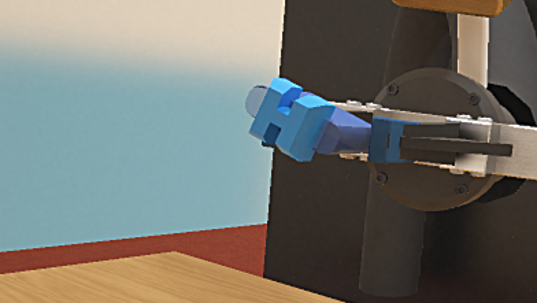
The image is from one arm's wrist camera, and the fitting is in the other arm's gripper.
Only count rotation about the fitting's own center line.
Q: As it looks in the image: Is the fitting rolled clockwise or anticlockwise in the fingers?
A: clockwise
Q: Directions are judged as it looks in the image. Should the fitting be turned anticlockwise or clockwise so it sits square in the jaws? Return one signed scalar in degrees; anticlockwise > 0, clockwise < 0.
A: 20
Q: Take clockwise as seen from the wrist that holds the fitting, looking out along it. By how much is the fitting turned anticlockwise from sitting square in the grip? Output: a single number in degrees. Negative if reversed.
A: 20
